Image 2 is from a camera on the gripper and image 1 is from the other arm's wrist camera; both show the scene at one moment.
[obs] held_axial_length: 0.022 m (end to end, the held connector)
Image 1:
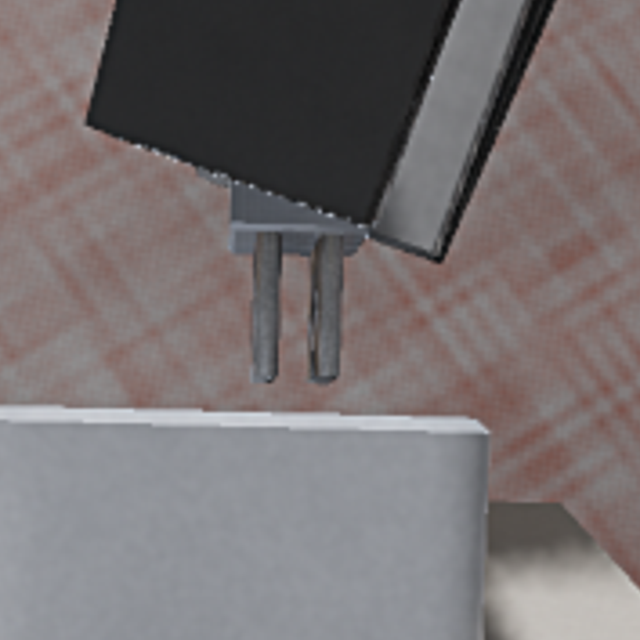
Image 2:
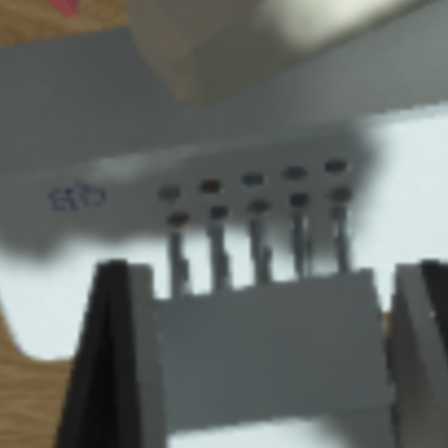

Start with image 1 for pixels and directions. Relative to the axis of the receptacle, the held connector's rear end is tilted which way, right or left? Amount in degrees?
0 degrees
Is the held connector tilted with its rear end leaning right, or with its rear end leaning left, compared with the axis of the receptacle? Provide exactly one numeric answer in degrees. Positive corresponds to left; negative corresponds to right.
0
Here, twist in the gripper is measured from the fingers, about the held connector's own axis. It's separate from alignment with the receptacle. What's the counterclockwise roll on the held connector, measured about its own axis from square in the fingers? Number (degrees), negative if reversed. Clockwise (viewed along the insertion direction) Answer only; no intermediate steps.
14
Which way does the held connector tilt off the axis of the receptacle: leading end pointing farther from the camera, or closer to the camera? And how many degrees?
0 degrees
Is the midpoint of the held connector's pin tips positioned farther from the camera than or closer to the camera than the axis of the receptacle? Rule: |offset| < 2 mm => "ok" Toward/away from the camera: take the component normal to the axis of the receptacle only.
ok
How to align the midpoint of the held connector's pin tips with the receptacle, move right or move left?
Right
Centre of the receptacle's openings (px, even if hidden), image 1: [337, 421]
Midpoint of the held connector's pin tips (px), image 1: [292, 379]
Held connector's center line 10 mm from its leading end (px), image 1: [297, 208]
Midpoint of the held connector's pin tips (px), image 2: [259, 237]
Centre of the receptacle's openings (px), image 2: [255, 194]
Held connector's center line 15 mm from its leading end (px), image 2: [272, 380]
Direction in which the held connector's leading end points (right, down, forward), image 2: [0.00, -0.77, 0.64]
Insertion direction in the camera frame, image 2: [0.00, -0.77, 0.64]
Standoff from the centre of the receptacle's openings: 2 mm
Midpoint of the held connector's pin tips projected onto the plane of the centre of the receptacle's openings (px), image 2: [257, 215]
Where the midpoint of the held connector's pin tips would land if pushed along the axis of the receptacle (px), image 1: [291, 420]
